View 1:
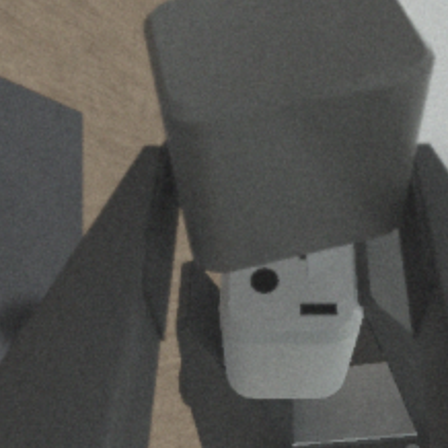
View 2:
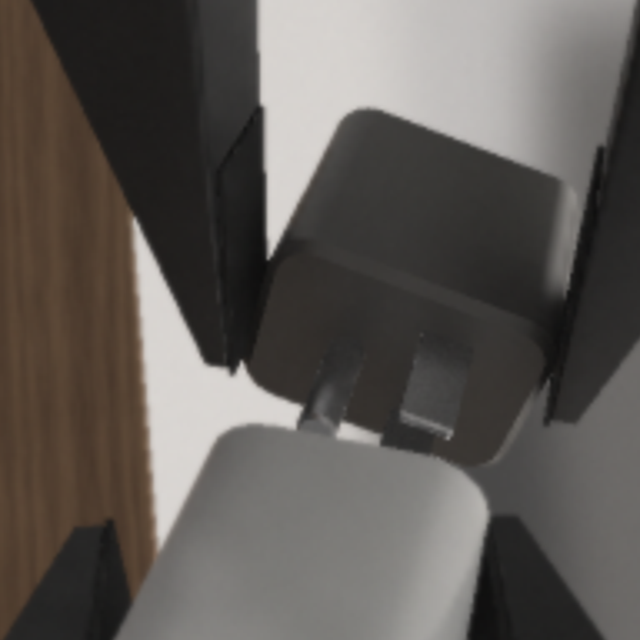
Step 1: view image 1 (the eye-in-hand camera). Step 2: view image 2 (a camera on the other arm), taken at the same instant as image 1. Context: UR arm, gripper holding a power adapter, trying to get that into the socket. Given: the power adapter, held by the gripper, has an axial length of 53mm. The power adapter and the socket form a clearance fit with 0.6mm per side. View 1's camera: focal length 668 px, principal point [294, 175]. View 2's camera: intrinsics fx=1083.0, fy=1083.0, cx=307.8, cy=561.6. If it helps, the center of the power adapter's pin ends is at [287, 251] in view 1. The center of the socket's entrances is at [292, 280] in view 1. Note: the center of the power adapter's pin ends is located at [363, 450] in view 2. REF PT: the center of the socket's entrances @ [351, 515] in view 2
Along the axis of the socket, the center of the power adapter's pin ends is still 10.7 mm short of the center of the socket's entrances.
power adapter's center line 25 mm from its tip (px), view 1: [287, 168]
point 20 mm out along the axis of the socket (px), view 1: [297, 229]
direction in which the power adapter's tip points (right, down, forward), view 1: [0.00, 0.63, 0.77]
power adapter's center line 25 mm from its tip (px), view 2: [404, 325]
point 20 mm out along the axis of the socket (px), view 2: [395, 394]
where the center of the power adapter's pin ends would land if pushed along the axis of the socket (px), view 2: [338, 517]
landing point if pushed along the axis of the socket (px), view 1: [286, 276]
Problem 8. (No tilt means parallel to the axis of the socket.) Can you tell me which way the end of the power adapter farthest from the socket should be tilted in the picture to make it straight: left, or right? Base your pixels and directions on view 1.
Right
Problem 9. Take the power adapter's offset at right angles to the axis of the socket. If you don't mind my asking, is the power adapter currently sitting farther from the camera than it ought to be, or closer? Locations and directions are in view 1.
farther
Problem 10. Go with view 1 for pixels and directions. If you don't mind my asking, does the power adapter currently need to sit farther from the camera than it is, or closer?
closer
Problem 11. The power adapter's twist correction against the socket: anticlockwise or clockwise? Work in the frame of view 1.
The twist correction is clockwise.
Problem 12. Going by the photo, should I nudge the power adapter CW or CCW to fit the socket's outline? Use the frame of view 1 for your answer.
Nudge it 15° CW.
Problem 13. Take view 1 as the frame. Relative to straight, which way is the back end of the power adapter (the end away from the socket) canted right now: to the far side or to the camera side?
Far side
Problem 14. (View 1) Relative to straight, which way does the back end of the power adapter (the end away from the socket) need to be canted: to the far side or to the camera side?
Camera side
